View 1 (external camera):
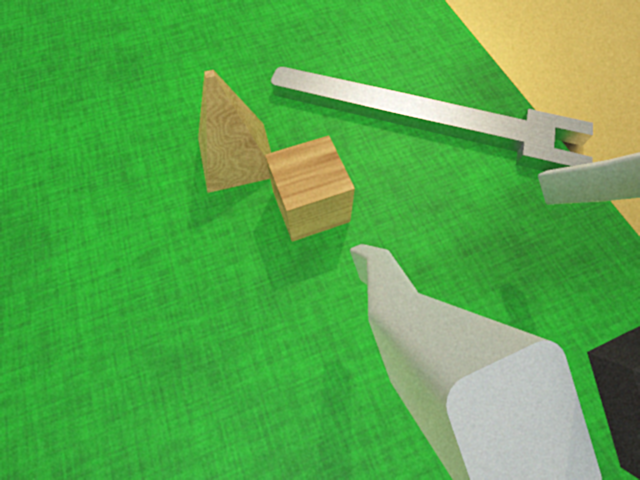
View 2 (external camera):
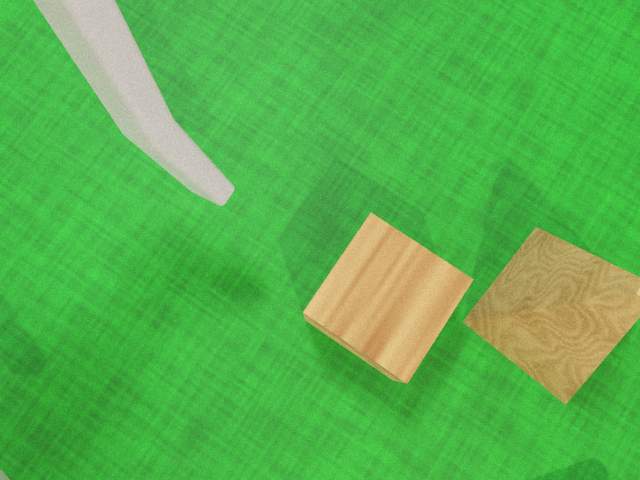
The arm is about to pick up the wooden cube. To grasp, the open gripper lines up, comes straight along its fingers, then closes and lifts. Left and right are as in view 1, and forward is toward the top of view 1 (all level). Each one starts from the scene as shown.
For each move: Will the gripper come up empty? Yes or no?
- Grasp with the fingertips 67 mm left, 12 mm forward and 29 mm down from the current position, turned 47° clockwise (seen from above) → Yes
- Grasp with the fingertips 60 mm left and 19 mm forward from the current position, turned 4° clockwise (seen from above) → Yes
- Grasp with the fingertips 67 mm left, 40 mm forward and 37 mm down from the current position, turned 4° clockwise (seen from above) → No
